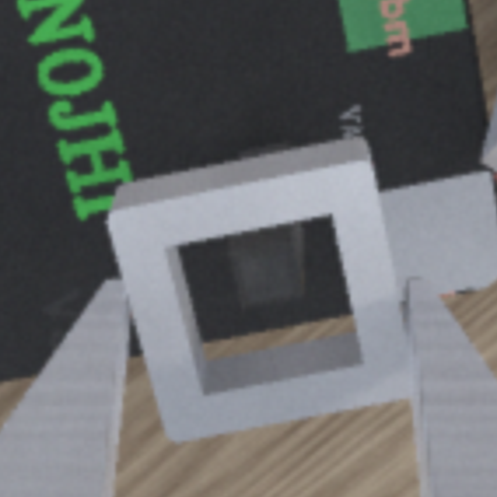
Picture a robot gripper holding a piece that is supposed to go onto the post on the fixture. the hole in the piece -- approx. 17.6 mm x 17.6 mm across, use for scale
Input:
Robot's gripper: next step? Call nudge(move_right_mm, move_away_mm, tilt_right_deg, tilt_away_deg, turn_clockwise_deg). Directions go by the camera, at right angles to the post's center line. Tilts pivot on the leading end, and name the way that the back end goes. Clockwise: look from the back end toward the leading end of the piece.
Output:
nudge(0.1, 0.5, 0, 0, 0)

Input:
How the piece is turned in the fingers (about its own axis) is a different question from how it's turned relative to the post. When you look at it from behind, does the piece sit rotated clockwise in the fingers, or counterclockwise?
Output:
counterclockwise

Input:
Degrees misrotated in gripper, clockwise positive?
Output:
-12.2°

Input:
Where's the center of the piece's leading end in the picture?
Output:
(266, 275)

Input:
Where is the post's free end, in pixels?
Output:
(266, 278)

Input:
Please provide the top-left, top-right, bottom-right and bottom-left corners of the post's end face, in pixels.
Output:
(239, 261), (284, 253), (293, 294), (249, 303)

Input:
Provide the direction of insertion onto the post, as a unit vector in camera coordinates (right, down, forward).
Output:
[-0.02, -0.35, 0.94]

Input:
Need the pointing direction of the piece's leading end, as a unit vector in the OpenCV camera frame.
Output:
[-0.03, -0.36, 0.93]

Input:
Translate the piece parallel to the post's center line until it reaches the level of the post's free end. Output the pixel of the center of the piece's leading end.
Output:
(266, 274)
